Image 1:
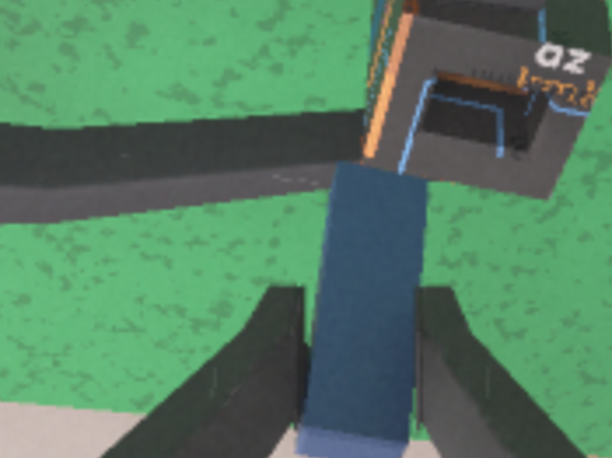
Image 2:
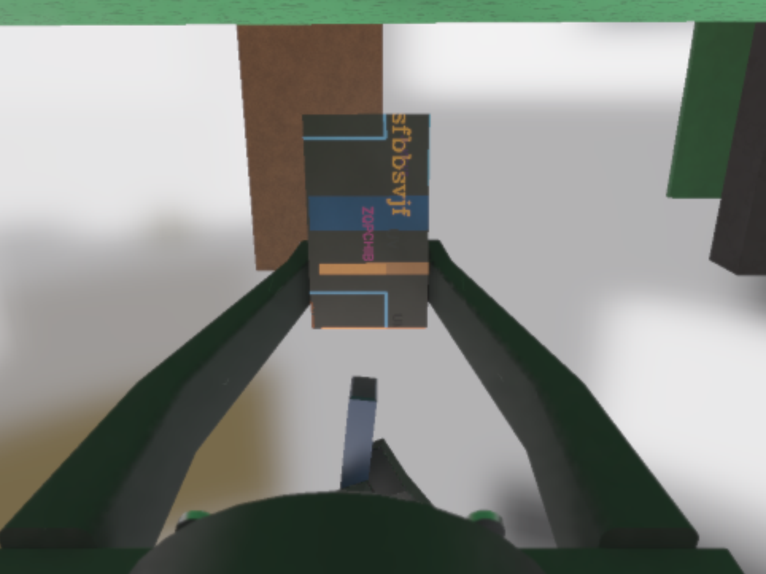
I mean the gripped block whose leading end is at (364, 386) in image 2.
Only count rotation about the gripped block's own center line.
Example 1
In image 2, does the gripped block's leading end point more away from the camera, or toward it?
toward
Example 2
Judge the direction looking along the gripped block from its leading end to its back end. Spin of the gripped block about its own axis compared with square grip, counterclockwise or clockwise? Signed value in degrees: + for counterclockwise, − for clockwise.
13
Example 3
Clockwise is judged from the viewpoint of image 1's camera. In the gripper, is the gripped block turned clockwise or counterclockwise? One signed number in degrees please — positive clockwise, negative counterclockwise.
13
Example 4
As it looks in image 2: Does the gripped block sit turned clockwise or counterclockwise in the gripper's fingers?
counterclockwise
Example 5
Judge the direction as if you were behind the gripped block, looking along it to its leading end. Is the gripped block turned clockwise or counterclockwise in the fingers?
clockwise
